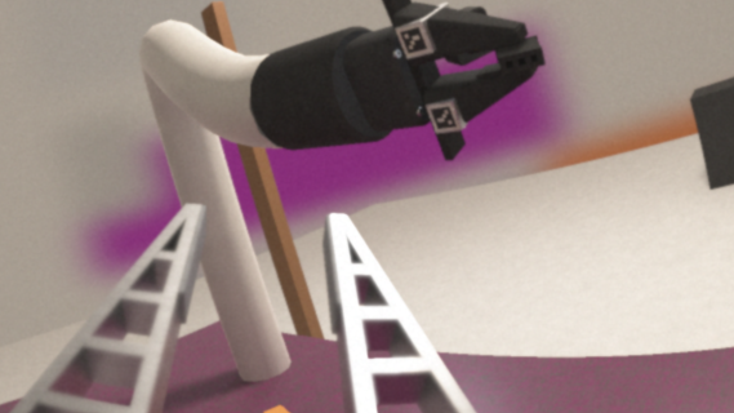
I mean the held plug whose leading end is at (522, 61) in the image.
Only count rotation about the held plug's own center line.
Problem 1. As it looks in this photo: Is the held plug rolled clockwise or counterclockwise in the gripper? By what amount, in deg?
5.5 degrees clockwise

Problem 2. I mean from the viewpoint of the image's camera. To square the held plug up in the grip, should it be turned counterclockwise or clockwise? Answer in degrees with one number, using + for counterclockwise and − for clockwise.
5.5

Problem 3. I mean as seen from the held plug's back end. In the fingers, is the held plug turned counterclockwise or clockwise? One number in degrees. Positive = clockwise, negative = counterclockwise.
-5.5

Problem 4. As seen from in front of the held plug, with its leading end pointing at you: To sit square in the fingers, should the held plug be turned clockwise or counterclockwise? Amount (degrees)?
5.5 degrees counterclockwise
